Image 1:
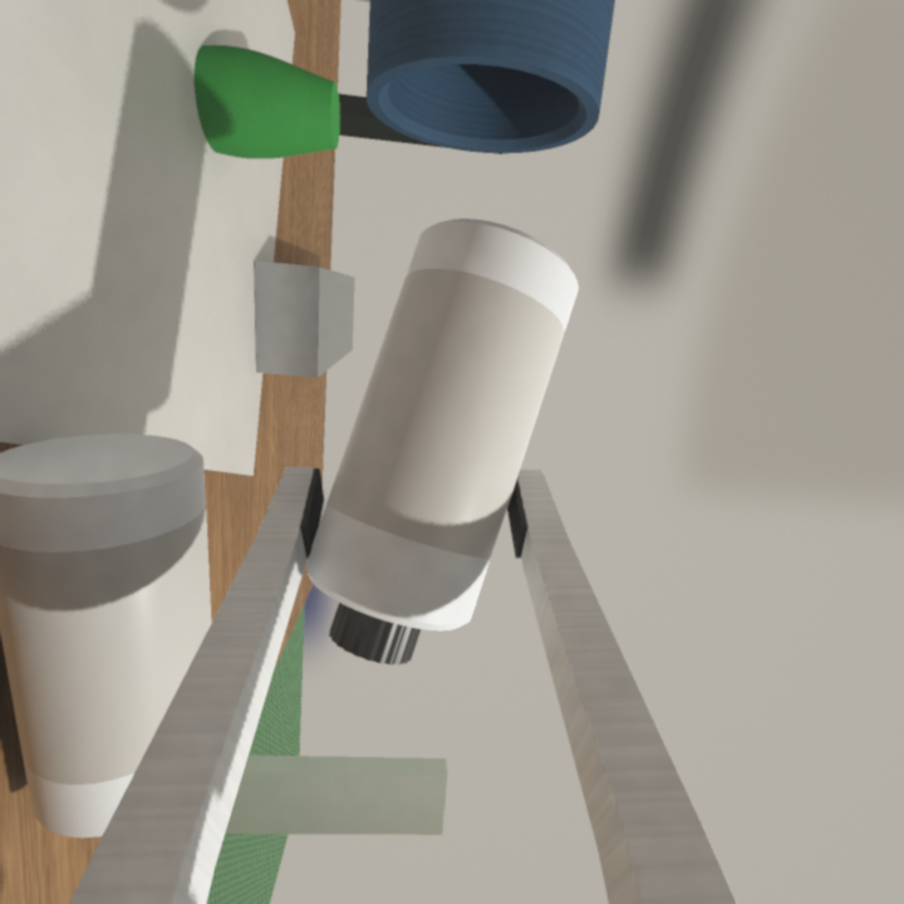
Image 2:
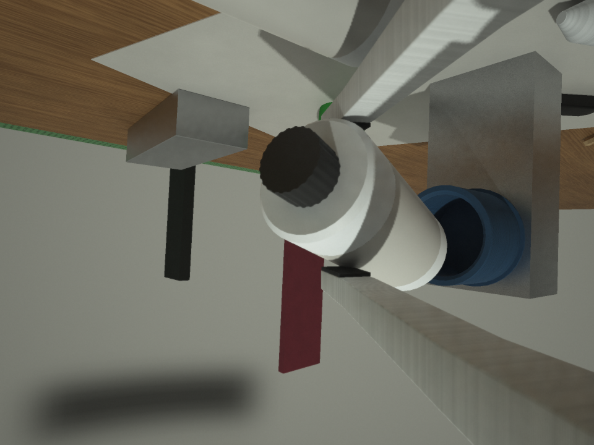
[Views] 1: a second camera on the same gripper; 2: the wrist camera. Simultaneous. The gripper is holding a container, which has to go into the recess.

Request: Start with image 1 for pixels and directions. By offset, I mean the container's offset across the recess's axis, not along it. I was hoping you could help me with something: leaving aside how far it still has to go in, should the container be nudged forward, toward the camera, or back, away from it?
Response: forward
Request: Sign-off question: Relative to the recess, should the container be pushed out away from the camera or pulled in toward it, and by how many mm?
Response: In toward the camera, 1 mm
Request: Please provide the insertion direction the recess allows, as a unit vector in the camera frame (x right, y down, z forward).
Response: [0.08, -0.97, -0.24]
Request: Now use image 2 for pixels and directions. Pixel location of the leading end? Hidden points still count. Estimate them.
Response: (402, 248)
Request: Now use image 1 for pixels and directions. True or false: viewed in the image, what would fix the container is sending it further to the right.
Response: False
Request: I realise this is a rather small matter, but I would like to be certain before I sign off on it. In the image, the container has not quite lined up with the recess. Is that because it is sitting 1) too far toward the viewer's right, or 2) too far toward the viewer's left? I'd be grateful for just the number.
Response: 1
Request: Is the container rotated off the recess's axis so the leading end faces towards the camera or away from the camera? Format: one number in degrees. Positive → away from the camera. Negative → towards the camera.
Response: 18
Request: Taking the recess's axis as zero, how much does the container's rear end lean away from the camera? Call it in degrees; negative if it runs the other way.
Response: -18
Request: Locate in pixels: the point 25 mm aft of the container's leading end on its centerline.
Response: (468, 354)
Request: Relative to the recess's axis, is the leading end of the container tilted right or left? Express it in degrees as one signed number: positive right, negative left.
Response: 13
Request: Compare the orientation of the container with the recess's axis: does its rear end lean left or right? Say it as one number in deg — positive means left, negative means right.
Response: 13
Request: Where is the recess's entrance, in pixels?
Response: (481, 115)
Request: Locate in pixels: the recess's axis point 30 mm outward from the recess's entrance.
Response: (470, 248)
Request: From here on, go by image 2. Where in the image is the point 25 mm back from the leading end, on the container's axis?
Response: (384, 234)
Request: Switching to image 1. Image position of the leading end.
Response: (499, 263)
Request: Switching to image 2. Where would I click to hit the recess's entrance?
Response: (440, 235)
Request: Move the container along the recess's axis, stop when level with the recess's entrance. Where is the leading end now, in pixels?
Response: (439, 249)
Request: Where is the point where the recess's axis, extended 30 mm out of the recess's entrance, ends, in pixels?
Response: (407, 233)
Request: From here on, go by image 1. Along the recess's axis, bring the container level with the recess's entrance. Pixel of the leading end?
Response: (513, 119)
